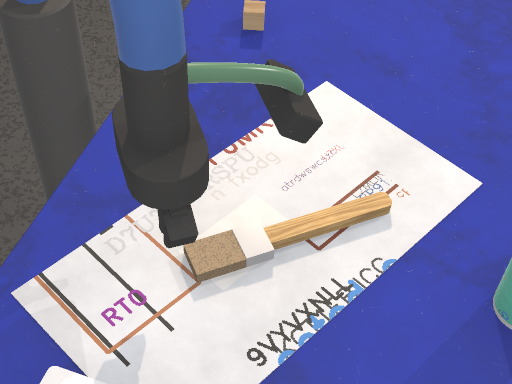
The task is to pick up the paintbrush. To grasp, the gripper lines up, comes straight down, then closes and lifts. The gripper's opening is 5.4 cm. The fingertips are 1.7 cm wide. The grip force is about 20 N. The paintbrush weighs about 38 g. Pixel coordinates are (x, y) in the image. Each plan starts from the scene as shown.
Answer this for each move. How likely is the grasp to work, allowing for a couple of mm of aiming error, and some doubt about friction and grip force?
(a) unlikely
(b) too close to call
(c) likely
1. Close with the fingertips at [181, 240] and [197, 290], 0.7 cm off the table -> c
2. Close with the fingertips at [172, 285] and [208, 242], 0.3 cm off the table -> a
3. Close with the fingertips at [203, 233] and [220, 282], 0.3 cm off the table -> c
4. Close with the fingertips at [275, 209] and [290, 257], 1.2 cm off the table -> b
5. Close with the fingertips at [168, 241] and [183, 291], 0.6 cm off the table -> a
